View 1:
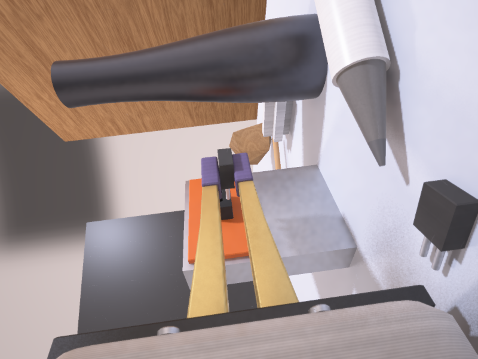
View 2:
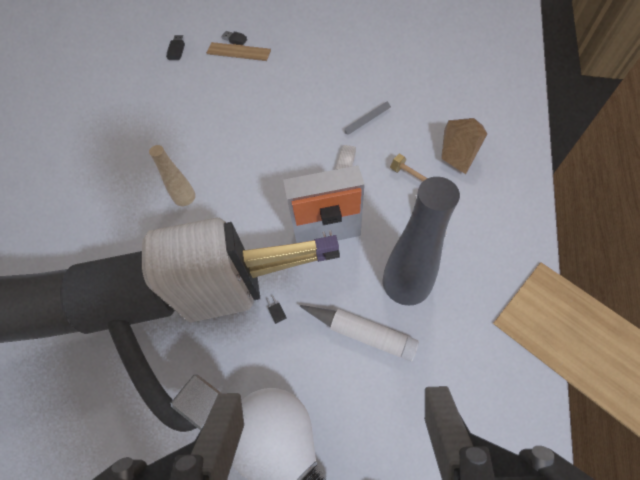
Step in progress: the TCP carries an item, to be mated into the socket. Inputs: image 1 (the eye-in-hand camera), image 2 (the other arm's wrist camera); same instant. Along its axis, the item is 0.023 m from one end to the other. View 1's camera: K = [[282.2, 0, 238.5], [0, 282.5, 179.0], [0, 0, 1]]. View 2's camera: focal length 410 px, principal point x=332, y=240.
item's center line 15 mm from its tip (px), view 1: x=226, y=170
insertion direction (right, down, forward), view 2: [-0.21, -0.86, 0.47]
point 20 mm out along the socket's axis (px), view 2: x=337, y=242
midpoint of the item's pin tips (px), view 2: x=326, y=231
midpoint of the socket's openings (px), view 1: x=220, y=195
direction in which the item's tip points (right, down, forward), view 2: [-0.21, -0.88, 0.43]
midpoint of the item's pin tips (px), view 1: x=227, y=194
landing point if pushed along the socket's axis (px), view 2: x=325, y=224
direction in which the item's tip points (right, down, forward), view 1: [0.02, 0.73, 0.69]
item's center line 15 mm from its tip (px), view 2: x=330, y=248

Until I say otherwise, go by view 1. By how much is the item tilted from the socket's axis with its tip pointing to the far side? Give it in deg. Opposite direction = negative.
0
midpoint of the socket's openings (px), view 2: x=332, y=220
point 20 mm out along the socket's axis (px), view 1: x=215, y=166
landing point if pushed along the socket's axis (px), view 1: x=229, y=203

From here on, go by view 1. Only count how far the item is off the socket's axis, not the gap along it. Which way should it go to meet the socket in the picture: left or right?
Left

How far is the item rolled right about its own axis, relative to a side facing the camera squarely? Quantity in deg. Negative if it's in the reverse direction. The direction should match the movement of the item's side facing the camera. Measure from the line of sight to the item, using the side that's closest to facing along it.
2
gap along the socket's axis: 6 mm

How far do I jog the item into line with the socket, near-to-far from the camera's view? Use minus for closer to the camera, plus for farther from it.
+6 mm
